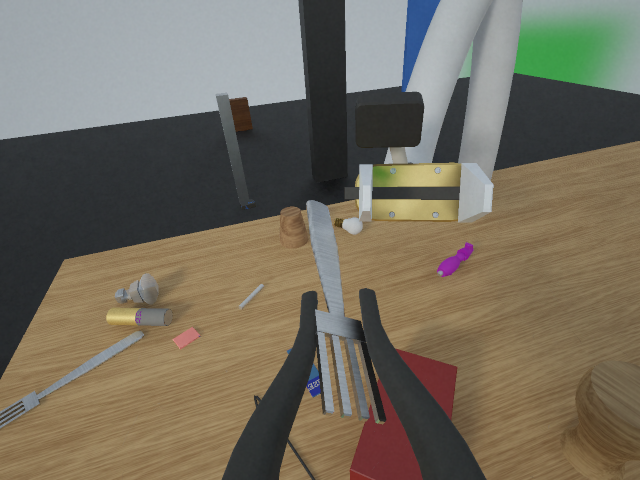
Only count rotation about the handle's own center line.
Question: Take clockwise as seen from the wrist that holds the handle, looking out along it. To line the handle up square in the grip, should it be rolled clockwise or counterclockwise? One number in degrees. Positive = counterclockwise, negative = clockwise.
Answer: 27
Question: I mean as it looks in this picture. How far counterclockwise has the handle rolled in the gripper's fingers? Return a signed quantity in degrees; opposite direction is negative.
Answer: -27
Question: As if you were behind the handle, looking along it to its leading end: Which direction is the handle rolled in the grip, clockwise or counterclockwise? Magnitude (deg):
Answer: 27 degrees clockwise
